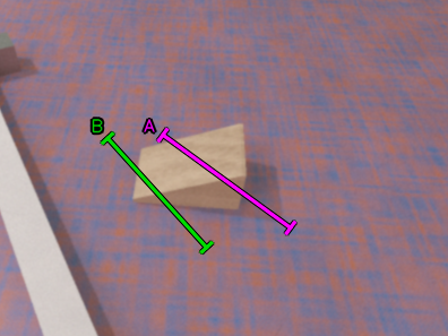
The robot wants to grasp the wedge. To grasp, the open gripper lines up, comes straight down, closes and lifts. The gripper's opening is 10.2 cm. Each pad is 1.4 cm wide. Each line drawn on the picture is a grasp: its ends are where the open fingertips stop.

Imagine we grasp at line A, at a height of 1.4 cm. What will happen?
It slips out of the fingers as they lift.
